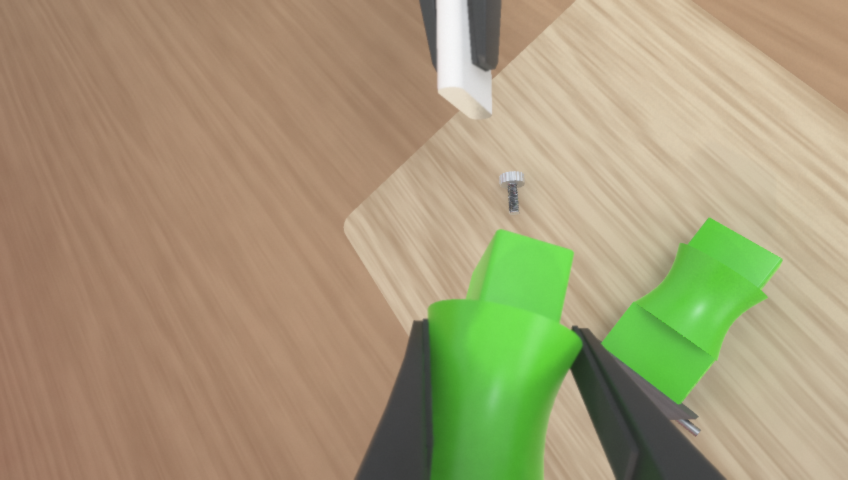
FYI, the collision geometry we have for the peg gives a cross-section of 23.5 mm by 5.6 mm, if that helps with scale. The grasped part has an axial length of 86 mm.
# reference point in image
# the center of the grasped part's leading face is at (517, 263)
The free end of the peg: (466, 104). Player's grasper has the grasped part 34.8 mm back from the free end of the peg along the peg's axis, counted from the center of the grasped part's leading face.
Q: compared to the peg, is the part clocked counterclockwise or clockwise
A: clockwise
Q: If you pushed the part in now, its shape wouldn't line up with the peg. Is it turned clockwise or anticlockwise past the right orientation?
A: It's turned clockwise past it.
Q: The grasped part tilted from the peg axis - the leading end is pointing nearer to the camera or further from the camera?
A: further
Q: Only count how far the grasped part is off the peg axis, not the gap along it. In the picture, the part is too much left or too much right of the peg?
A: Too much right
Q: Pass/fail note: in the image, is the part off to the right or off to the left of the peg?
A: Off to the right
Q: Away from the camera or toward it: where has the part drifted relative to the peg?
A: Away from it
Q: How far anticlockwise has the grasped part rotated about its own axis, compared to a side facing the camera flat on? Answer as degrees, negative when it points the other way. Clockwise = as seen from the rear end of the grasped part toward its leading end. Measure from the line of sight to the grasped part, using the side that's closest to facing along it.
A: -9
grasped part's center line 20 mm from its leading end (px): (497, 348)
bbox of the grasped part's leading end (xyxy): [472, 227, 576, 291]
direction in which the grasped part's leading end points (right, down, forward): [0.28, -0.90, 0.33]
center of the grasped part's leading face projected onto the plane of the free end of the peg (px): (513, 114)
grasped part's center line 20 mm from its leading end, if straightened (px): (519, 352)
